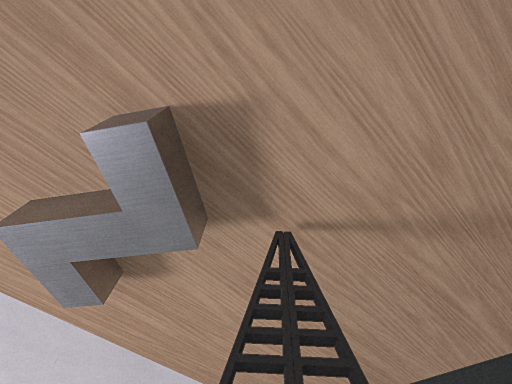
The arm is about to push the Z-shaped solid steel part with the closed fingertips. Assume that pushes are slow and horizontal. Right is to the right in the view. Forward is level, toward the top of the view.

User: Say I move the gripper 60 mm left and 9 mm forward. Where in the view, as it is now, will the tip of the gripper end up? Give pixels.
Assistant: (168, 218)

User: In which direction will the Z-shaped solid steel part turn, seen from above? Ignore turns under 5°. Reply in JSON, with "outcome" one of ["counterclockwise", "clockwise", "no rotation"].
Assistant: {"outcome": "no rotation"}
